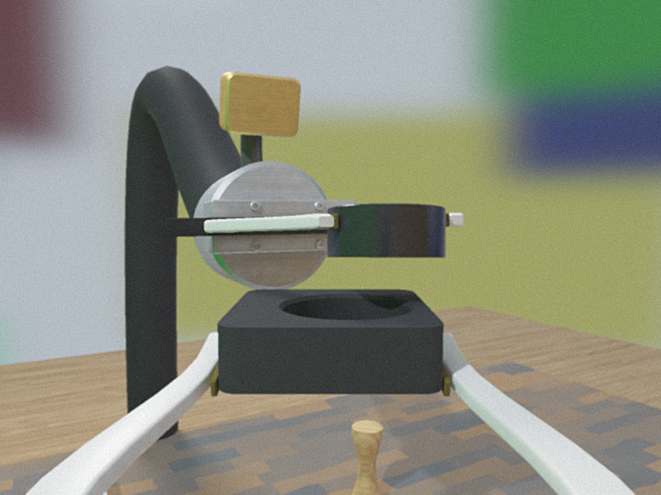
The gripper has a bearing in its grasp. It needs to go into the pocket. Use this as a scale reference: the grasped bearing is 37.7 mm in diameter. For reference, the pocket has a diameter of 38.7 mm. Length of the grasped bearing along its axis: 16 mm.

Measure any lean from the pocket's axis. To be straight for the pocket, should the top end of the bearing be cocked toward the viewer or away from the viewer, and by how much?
Toward the viewer, 6°
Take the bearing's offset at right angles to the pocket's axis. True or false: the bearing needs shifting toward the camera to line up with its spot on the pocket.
True
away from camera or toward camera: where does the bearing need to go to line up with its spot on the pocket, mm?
toward camera, 12.4 mm
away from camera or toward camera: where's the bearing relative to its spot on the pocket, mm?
away from camera, 12.4 mm
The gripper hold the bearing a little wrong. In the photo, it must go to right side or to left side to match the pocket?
Left side
